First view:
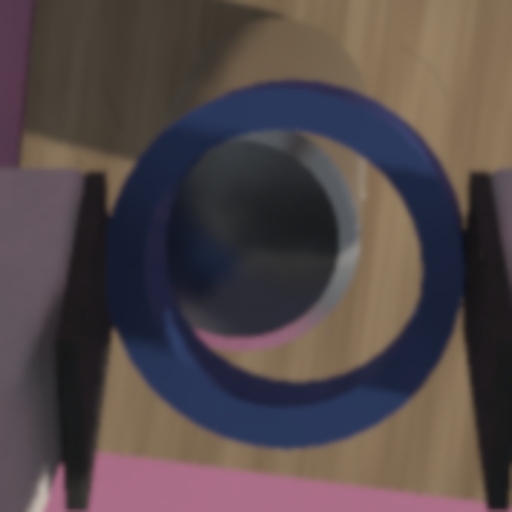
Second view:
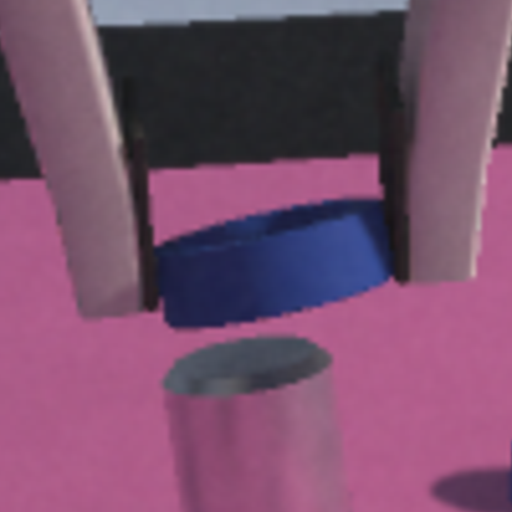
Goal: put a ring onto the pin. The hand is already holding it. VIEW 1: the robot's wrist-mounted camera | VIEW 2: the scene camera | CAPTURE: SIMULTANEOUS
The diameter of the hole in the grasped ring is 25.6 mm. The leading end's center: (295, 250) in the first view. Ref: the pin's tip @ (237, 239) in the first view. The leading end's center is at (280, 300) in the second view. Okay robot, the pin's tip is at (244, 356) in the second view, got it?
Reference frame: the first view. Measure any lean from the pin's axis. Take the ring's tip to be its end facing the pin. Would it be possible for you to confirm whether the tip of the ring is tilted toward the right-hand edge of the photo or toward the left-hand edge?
It is tilted toward the right-hand edge.
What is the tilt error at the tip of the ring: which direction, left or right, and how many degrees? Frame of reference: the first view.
Right, 5.2°
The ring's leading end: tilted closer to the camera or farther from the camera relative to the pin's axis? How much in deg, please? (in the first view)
Farther, 5.7 degrees
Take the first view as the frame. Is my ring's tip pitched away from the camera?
Yes.
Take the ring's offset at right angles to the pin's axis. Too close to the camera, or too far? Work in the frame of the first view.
Too close.
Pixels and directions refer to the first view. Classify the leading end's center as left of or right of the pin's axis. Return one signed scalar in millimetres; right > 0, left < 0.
6
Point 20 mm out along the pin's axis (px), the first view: (219, 300)
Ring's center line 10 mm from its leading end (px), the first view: (282, 268)
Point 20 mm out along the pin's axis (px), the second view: (225, 217)
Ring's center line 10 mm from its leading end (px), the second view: (265, 229)
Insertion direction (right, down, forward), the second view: [0.15, 0.88, 0.44]
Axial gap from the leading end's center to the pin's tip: 7 mm
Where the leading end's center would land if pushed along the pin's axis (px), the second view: (286, 348)
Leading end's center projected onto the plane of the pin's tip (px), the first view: (298, 230)
